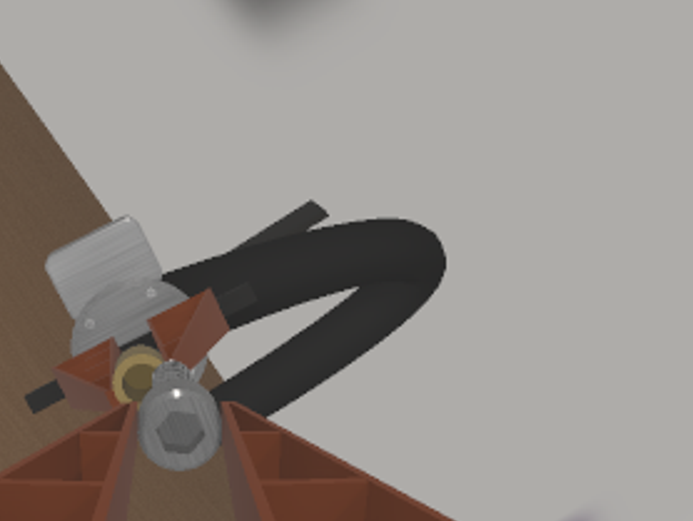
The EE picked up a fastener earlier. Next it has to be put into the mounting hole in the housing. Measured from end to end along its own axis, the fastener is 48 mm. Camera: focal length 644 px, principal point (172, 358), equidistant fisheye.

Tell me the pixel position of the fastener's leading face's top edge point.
(171, 360)

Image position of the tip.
(171, 379)

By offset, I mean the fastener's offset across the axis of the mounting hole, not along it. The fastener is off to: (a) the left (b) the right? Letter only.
b

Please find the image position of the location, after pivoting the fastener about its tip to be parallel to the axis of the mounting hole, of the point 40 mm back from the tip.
(182, 406)

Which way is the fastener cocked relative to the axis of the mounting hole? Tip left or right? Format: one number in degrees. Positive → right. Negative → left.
1.2

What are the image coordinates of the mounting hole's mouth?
(142, 383)

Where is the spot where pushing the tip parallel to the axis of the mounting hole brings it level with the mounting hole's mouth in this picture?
(169, 374)

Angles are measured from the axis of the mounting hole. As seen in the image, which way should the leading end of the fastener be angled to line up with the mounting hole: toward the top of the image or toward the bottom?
bottom

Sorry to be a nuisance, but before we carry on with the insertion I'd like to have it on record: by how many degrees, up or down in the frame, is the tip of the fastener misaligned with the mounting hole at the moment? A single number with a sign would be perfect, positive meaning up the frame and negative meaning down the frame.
+5.2°

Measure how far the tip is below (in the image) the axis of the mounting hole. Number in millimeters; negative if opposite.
-2.8

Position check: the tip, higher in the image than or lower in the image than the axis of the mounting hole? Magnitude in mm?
higher, 2.8 mm

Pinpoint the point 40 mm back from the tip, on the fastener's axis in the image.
(178, 421)

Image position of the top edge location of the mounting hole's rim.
(142, 363)
